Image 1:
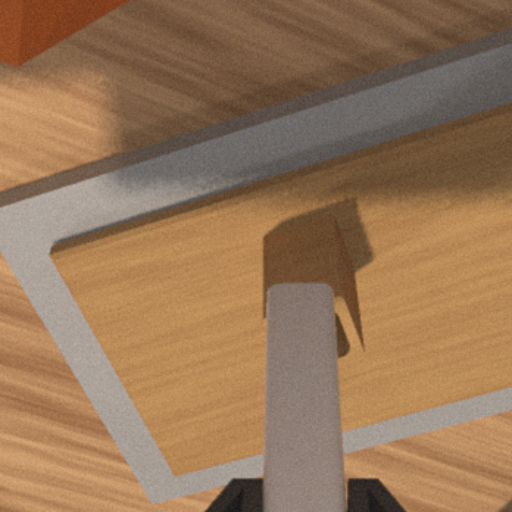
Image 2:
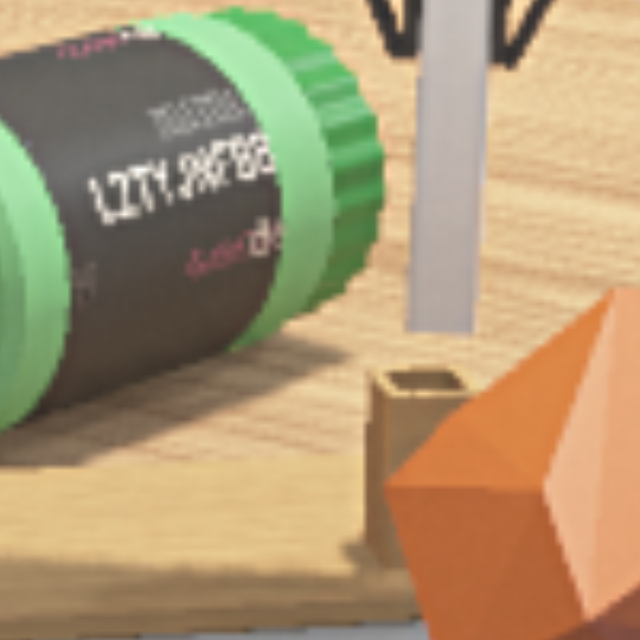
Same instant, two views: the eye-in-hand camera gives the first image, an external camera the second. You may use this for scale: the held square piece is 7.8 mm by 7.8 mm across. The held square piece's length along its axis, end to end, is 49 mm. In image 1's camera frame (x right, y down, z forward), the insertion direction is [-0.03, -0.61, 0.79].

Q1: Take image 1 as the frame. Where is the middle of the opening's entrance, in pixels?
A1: (314, 339)

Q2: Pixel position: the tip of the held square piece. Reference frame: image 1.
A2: (300, 309)

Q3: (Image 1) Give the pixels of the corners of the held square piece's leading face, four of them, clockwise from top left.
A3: (266, 282), (334, 282), (332, 334), (267, 335)

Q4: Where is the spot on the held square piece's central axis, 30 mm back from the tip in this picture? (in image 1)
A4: (303, 496)

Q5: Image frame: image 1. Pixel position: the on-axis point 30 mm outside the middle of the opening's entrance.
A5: (325, 501)

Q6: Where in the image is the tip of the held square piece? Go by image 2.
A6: (441, 326)

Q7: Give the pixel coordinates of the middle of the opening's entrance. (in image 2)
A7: (425, 380)

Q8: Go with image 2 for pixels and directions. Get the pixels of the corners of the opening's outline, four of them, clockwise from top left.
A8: (381, 370), (450, 367), (469, 389), (399, 392)

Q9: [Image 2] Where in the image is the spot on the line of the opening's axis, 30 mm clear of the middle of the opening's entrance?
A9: (433, 126)

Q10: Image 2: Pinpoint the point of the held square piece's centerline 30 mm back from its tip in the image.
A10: (455, 62)

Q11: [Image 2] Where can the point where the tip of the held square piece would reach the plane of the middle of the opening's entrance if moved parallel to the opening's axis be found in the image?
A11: (438, 413)

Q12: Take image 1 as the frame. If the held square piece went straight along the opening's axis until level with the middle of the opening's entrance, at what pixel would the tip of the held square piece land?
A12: (298, 262)

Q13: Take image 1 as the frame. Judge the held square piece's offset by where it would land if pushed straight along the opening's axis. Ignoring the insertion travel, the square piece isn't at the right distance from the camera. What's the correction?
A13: Move it farther from the camera.

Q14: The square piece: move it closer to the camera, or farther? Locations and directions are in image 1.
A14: Farther

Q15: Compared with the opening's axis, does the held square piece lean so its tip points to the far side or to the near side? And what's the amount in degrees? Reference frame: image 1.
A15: Near side, 2°

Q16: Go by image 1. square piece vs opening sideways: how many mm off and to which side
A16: 2 mm, left

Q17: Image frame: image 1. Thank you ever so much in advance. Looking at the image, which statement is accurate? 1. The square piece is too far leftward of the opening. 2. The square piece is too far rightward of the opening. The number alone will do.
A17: 1

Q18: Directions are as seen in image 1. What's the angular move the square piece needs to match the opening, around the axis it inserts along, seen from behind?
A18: 18 degrees counterclockwise

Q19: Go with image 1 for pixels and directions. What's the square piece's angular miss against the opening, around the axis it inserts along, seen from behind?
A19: 18 degrees clockwise

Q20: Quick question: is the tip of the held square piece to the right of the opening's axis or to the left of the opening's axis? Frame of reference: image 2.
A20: Right

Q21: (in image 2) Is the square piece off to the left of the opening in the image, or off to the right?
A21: It's off to the right.
